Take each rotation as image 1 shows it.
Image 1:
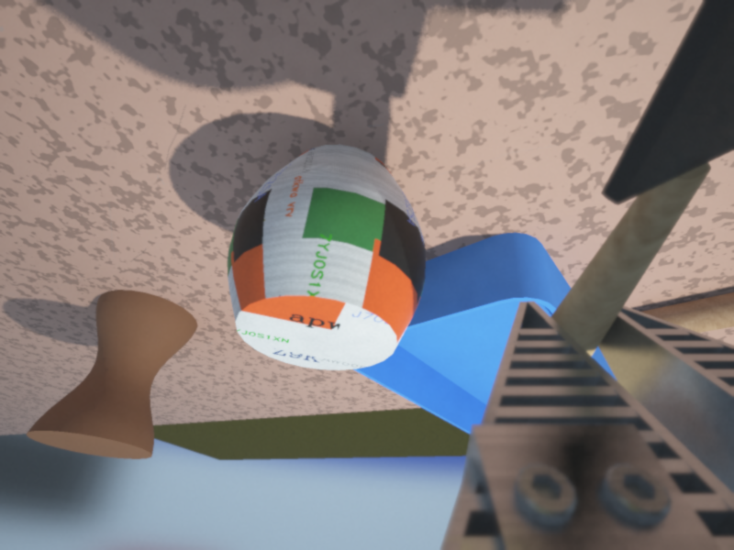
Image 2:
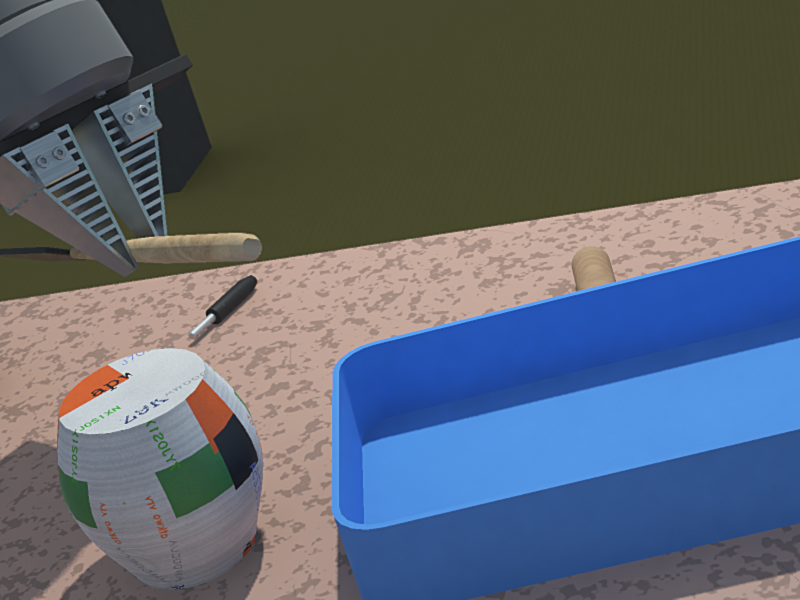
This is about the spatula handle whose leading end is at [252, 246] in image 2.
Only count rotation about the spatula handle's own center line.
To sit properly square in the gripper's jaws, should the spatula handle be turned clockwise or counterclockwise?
Clockwise

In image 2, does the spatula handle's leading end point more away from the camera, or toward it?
Toward
